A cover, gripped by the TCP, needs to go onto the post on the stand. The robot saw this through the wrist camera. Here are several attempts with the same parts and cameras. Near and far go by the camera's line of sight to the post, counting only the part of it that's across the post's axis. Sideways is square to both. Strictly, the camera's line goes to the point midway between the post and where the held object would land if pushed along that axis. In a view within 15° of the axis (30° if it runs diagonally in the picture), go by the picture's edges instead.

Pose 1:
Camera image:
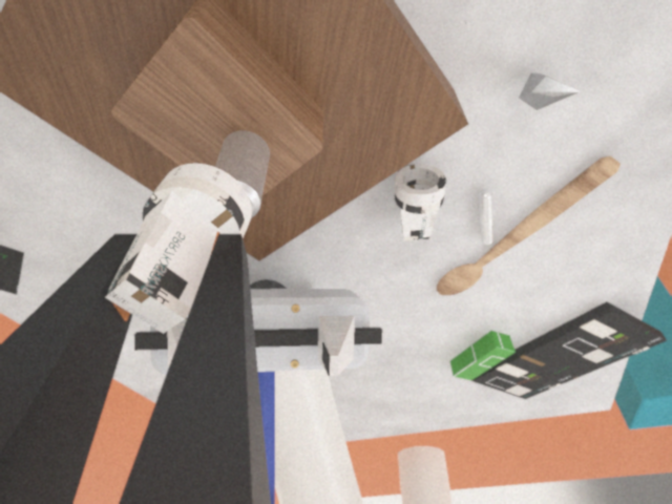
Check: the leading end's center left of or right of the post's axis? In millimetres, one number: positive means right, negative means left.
-7.6
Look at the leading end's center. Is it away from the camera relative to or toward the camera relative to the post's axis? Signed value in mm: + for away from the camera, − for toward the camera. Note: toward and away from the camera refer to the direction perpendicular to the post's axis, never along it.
-4.1
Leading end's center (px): (207, 203)

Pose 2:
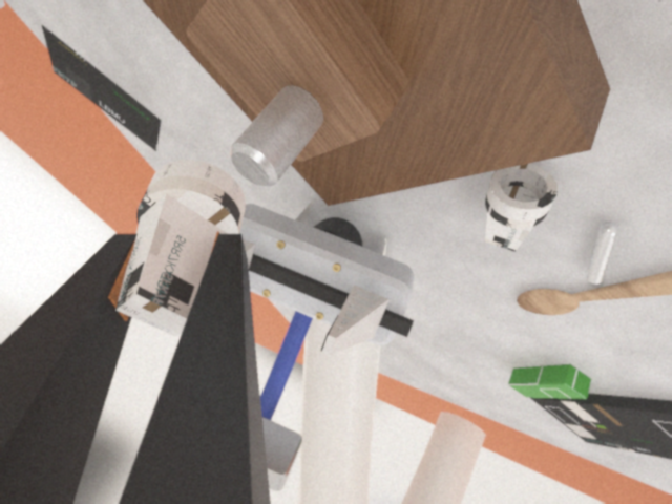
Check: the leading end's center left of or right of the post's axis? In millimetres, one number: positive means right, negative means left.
-6.2
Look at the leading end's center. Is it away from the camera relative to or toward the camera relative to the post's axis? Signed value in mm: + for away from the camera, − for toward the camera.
4.5
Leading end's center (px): (199, 197)

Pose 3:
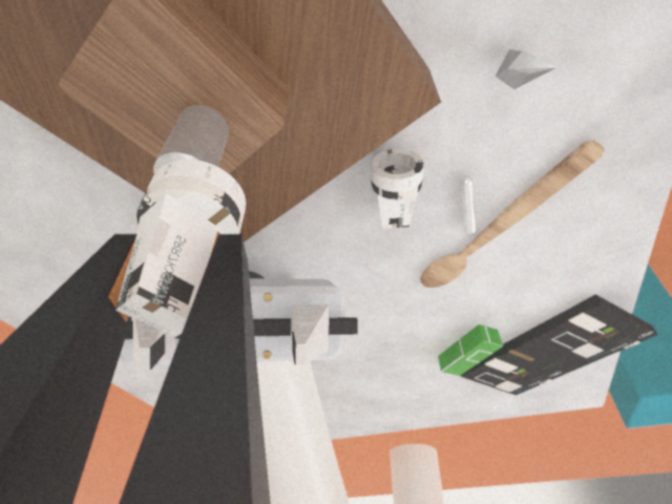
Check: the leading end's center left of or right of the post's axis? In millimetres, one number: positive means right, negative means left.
6.7
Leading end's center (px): (199, 197)

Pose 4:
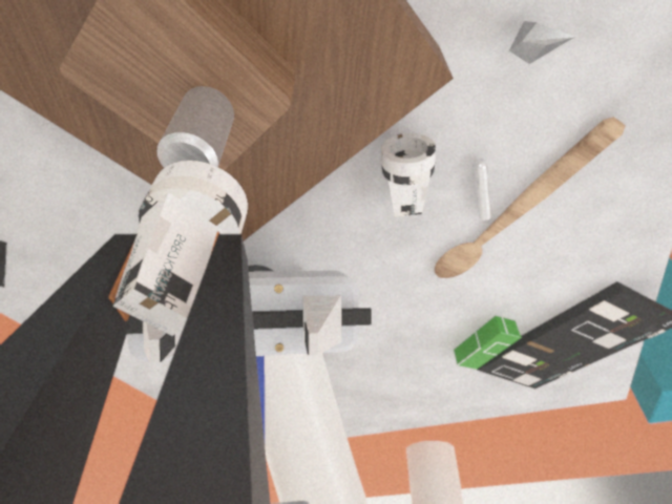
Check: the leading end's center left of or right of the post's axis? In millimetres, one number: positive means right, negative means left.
8.1
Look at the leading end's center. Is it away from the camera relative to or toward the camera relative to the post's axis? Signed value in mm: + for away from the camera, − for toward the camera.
5.3
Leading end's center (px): (201, 199)

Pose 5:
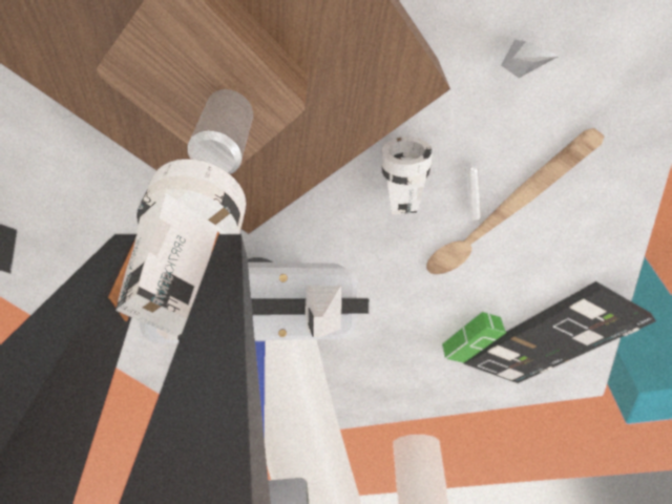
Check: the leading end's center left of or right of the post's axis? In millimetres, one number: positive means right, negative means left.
0.0
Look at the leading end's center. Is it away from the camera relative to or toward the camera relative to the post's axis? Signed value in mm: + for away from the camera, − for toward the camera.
0.0
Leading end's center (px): (199, 197)
